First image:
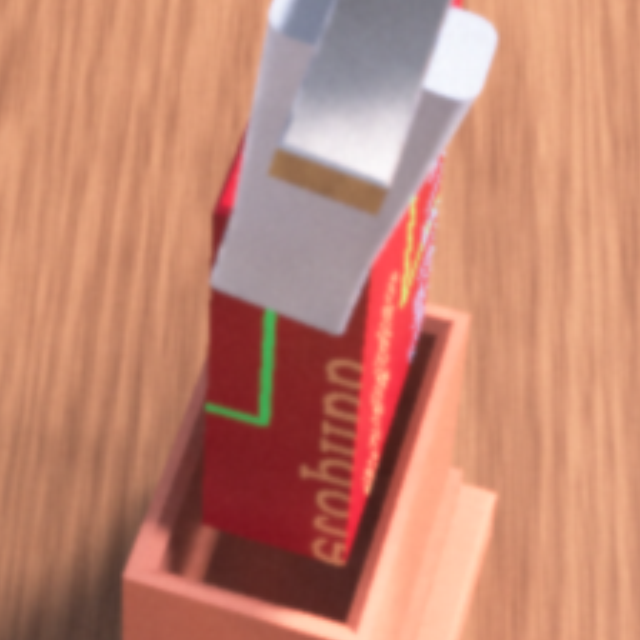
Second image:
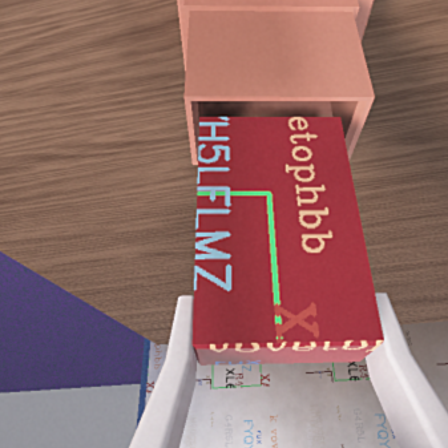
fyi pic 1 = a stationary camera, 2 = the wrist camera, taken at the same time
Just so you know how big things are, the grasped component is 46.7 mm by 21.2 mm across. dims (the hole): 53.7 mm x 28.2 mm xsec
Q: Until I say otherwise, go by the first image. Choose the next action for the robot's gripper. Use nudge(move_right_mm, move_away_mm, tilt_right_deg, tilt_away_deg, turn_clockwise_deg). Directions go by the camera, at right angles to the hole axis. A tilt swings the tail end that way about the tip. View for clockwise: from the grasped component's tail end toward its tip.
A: nudge(-1.8, -2.5, 0, 0, 0)
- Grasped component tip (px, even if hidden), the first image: (315, 421)
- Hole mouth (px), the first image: (301, 441)
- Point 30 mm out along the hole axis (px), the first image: (310, 322)
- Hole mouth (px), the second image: (275, 134)
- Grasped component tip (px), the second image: (267, 136)
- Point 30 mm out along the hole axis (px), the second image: (281, 205)
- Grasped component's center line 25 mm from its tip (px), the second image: (272, 195)
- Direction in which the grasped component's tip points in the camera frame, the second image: [-0.03, -0.86, 0.51]
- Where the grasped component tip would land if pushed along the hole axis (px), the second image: (267, 131)
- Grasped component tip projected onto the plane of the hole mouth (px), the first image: (315, 429)
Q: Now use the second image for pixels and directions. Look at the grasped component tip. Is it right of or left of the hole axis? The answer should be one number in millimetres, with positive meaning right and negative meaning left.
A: -2.6
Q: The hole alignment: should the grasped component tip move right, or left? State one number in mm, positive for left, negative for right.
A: -2.6
